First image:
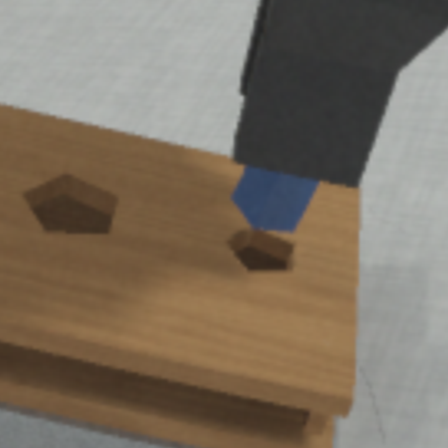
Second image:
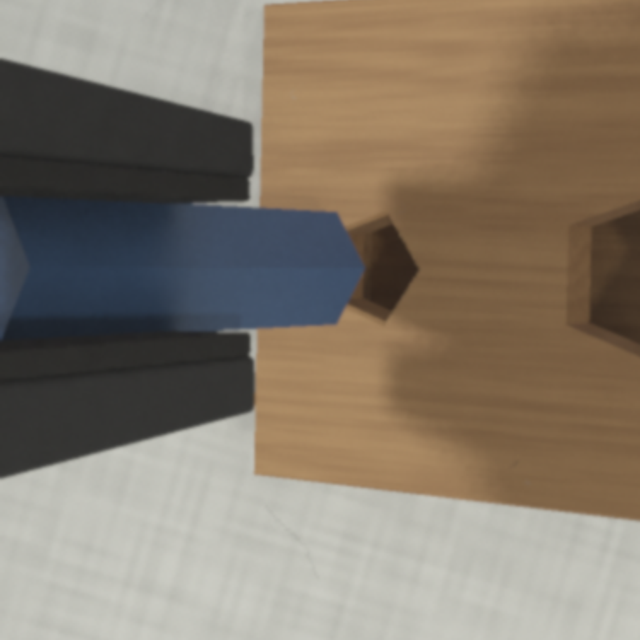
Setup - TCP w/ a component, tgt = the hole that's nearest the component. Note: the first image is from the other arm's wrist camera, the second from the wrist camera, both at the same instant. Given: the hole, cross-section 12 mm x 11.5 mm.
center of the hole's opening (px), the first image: x=262, y=249
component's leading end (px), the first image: x=265, y=210
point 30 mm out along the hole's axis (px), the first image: x=305, y=101
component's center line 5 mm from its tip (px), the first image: x=277, y=187
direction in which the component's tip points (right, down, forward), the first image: [-0.35, 0.75, 0.56]
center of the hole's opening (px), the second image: x=370, y=267
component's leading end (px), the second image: x=324, y=268
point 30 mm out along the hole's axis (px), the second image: x=116, y=269
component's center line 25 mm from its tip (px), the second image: x=64, y=267
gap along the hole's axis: 8.1 mm
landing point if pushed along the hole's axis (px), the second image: x=380, y=267
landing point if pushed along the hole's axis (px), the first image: x=255, y=247
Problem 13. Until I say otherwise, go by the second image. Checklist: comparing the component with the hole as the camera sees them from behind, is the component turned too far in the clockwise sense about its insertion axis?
No
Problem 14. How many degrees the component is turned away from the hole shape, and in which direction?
2° counterclockwise
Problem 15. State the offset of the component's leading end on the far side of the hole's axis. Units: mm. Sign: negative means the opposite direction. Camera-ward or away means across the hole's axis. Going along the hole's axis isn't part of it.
-1.3
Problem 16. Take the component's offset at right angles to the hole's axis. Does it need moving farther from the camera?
Yes.
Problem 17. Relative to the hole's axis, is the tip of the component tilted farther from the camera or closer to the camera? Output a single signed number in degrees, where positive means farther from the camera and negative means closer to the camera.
-8
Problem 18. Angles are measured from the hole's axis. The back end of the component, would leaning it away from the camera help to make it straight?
No
